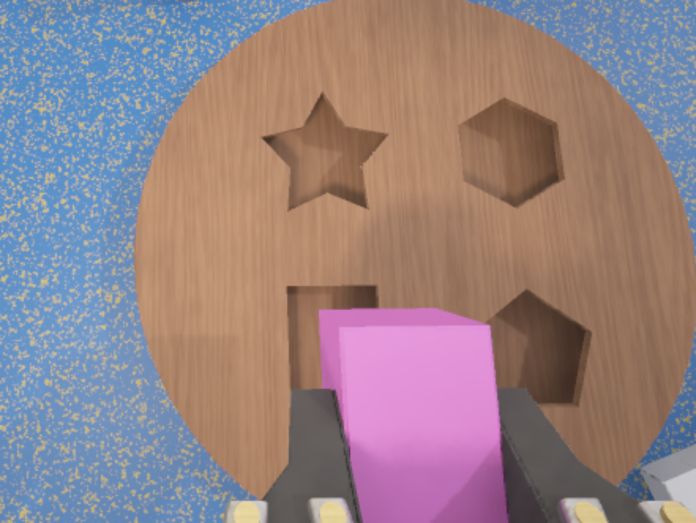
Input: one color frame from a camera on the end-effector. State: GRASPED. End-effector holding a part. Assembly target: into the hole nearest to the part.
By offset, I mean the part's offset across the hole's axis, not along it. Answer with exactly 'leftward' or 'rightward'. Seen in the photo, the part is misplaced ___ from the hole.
rightward
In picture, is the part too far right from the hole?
Yes
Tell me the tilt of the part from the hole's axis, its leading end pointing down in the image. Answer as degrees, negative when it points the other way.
0
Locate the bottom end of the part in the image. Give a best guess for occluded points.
[382, 401]
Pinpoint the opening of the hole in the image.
[335, 354]
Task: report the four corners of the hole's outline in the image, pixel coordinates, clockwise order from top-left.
[286, 286], [377, 285], [386, 426], [291, 427]
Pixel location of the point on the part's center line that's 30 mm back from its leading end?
[424, 449]
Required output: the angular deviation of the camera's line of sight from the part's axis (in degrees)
22°
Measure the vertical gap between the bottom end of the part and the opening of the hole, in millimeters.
56.6 mm
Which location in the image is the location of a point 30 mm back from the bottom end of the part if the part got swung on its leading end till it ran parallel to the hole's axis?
[424, 449]
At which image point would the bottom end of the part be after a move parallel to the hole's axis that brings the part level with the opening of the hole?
[340, 354]
